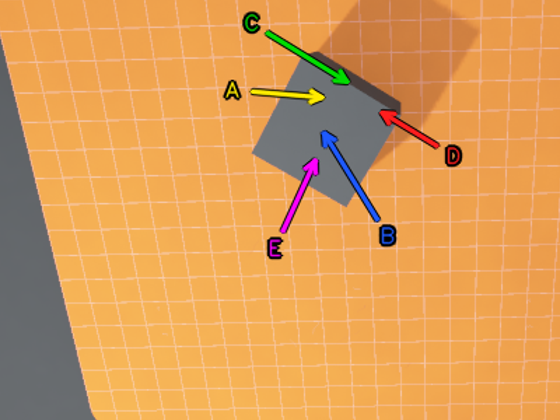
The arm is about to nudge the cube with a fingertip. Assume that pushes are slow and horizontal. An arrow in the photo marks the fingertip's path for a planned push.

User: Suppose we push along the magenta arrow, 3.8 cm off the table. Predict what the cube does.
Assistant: It slides along with almost no turn.
